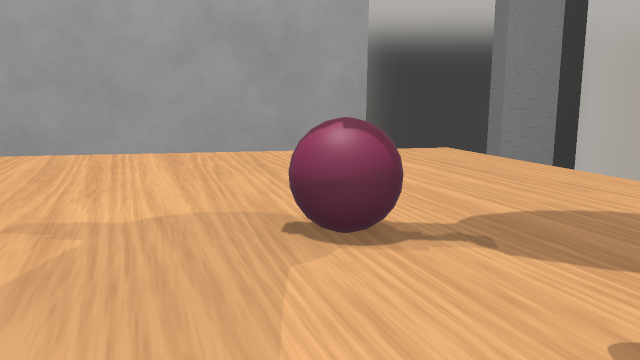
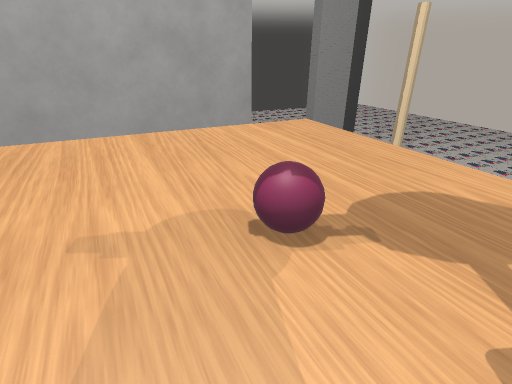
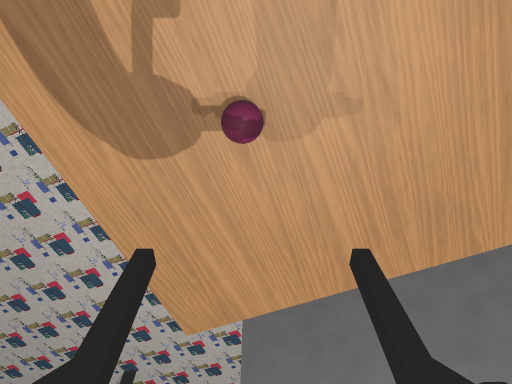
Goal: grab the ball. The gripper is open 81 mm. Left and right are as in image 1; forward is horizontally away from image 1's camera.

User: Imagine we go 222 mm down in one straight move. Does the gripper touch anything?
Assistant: Yes
